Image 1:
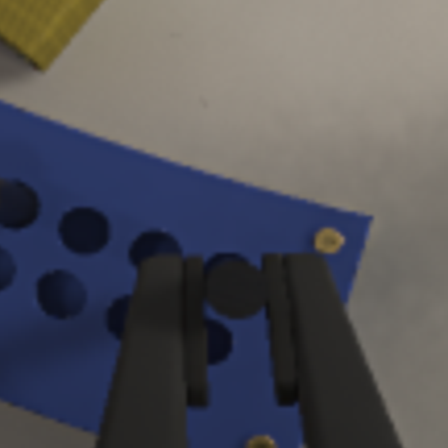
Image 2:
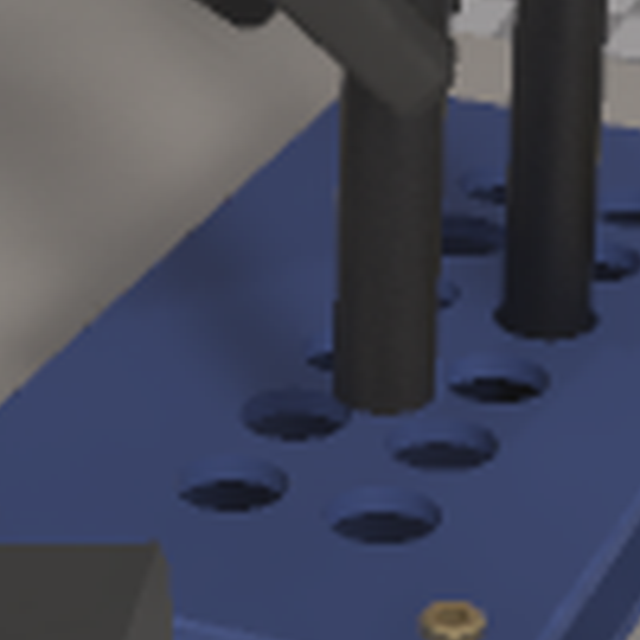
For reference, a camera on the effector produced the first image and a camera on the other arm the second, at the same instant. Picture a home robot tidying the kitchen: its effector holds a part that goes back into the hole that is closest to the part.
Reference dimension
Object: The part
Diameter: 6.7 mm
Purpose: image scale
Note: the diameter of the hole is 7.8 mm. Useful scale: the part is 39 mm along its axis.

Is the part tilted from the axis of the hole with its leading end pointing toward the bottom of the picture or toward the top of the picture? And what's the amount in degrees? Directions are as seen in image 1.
Down, 0.1 degrees

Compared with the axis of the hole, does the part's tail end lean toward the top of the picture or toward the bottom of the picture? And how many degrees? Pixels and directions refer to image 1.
Up, 0.1 degrees
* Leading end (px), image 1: (229, 280)
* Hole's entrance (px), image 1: (227, 276)
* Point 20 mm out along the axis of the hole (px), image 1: (230, 280)
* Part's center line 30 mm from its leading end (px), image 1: (234, 287)
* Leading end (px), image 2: (383, 391)
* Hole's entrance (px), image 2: (383, 515)
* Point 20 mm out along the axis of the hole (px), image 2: (392, 238)
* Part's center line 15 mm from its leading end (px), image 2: (390, 179)
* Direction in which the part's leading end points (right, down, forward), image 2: [-0.05, 0.94, 0.34]
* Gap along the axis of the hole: 9.1 mm
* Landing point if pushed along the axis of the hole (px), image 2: (379, 515)
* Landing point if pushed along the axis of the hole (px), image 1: (228, 278)

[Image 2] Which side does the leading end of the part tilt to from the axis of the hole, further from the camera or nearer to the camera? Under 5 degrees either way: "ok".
ok

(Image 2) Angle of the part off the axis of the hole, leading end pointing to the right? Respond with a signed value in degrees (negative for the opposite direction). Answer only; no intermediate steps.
-0.1
